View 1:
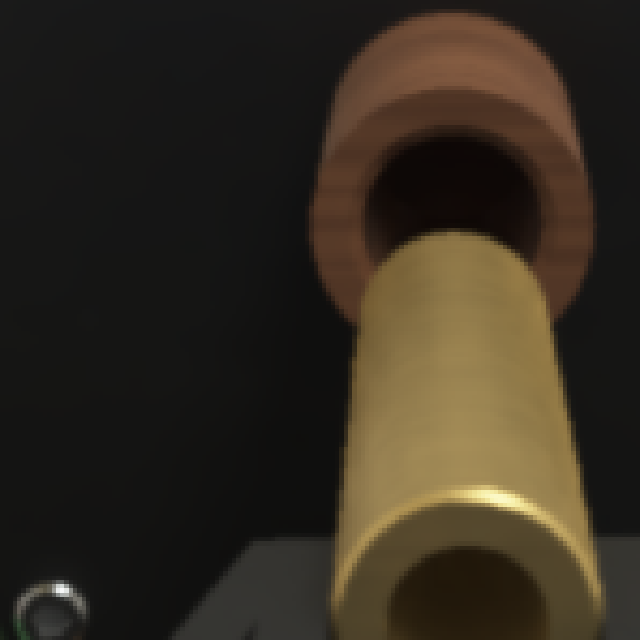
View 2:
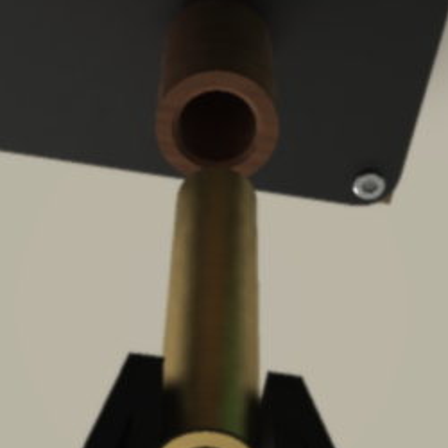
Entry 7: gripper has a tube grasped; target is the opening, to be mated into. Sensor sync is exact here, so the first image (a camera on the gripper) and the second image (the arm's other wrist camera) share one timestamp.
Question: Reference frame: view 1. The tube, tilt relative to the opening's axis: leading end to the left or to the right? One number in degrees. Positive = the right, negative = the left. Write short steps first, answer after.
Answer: Leading end at x=453, y=325
30 mm back along its center line: x=460, y=484
If it were straight, that would be at x=455, y=508
The difference has a component of 4.8 px to the right
At about 23.1 px/mm, that's 4.8 / 23.1 = 0.2 mm
Its back end leans asin(0.2 / 30) = 0° that way
Answer: 0
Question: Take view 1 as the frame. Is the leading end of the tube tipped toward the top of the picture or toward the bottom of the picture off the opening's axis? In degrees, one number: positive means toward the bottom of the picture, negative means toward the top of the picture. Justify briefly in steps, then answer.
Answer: Leading end at x=453, y=325
30 mm back along its center line: x=460, y=484
If it were straight, that would be at x=455, y=508
The difference has a component of 23.7 px toward the top of the picture
At about 22.12 px/mm, that's 23.7 / 22.12 = 1.1 mm
Its back end leans asin(1.1 / 30) = 2° that way, so its leading end points toward the bottom of the picture
Answer: 2
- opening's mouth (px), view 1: x=452, y=226
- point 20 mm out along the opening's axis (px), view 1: x=453, y=311
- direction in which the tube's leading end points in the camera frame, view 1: [0.00, -0.14, 0.99]
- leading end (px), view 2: x=216, y=202
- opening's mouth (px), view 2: x=217, y=129
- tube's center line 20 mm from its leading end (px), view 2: x=213, y=294
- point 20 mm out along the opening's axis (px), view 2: x=216, y=197
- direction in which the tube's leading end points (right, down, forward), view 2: [0.02, -0.59, 0.81]
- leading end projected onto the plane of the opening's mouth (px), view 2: x=217, y=127
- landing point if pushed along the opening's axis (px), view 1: x=452, y=231
